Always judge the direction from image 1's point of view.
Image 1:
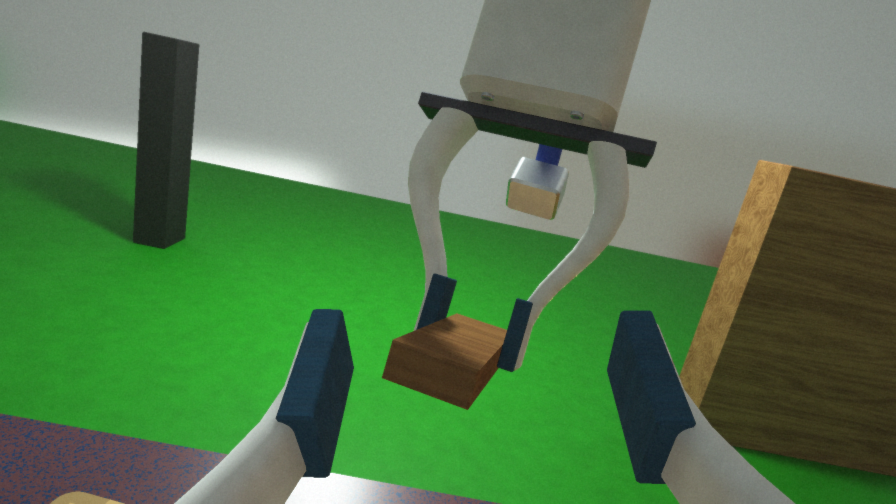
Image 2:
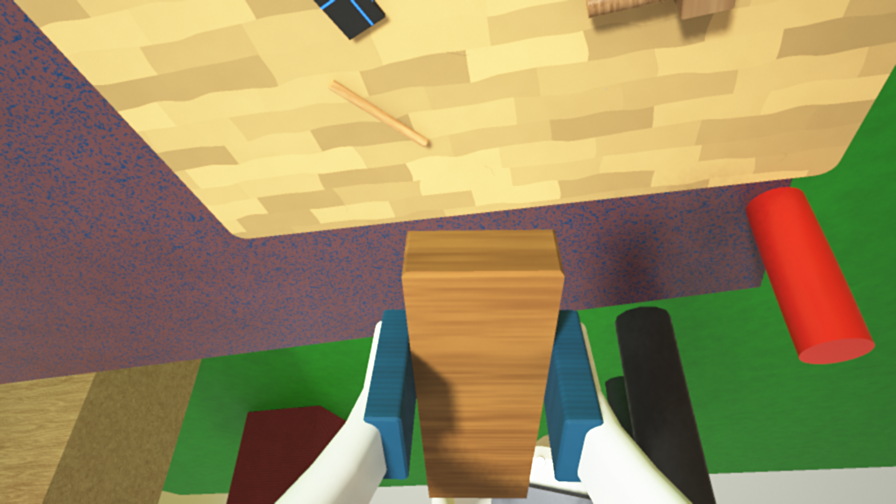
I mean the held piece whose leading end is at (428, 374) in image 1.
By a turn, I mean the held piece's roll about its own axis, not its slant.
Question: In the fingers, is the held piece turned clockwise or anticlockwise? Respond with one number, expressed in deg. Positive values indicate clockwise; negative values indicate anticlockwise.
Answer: 1
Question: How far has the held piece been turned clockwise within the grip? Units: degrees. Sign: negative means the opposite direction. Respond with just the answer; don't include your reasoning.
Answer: 1
